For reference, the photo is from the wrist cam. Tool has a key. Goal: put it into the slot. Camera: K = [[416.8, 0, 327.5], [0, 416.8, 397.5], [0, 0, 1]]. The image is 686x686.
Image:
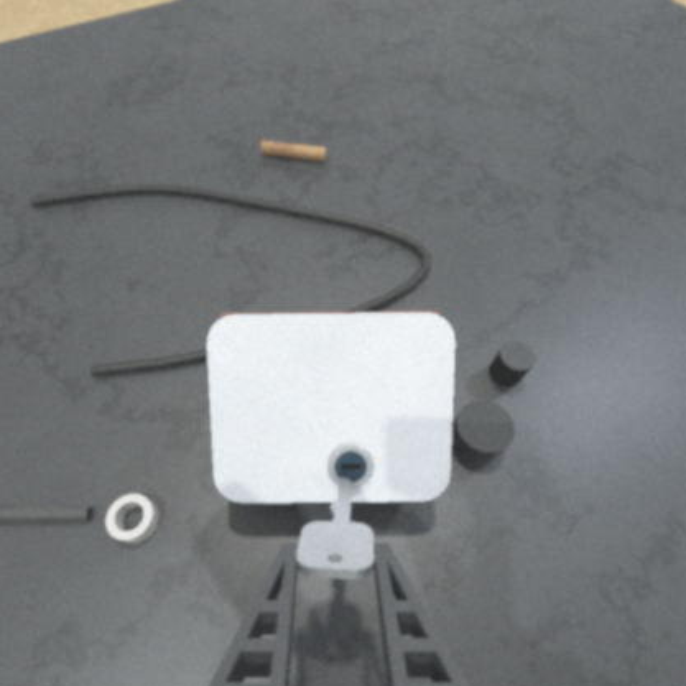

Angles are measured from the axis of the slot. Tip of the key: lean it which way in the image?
Left

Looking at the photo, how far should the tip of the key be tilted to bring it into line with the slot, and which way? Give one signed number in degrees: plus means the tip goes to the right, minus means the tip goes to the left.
-6°

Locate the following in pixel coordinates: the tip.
(342, 479)

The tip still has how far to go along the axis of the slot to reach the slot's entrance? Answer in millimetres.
3.2 mm

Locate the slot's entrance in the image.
(350, 466)

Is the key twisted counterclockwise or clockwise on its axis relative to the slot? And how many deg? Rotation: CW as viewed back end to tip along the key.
Clockwise, 1 deg

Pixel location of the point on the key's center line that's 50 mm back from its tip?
(334, 567)

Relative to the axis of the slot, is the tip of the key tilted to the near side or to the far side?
Near side

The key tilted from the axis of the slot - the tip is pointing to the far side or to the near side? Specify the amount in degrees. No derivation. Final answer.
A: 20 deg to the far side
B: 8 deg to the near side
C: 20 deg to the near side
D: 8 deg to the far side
B

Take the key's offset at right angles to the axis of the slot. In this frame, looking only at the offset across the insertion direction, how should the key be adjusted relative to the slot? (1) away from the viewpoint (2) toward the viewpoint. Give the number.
2

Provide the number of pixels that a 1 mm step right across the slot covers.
2.5

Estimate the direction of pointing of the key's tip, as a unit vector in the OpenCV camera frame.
[0.08, -0.29, 0.95]

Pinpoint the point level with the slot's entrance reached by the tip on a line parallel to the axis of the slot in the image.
(342, 477)

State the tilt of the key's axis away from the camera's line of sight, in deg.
28 deg
